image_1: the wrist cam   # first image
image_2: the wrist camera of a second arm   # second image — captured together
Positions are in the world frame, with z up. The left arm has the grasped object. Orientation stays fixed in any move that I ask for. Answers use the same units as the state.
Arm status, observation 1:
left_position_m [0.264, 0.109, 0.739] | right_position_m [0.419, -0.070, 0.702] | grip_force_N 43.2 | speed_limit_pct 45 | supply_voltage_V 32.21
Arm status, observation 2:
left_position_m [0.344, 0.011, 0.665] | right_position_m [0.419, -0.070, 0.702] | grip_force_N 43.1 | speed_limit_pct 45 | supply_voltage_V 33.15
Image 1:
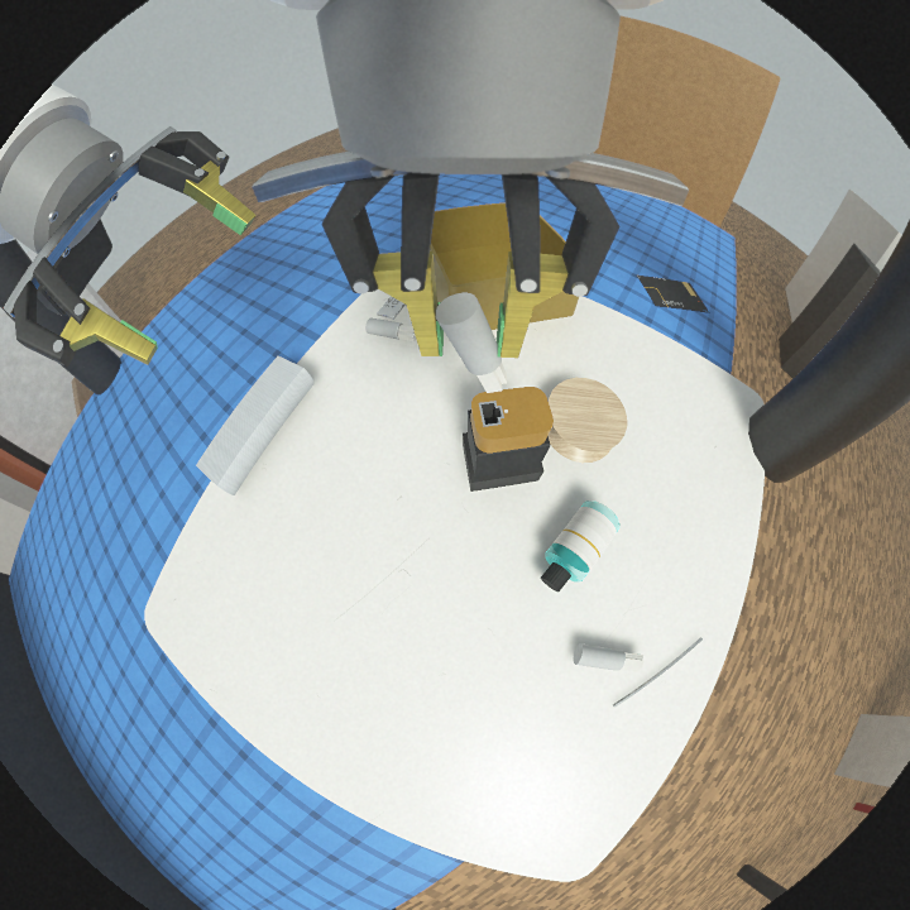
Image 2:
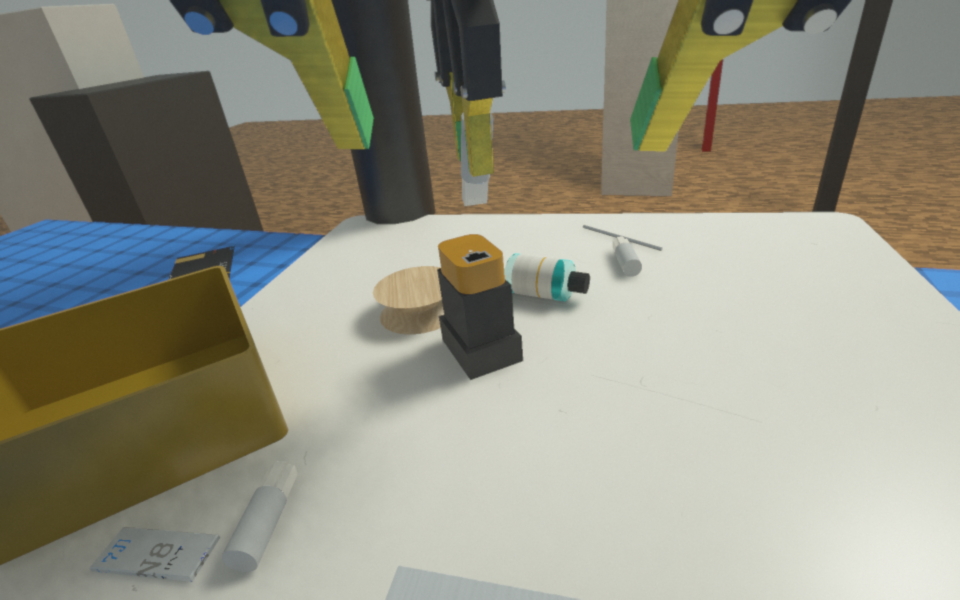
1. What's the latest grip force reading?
43.1 N
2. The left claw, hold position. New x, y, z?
[0.344, 0.011, 0.665]
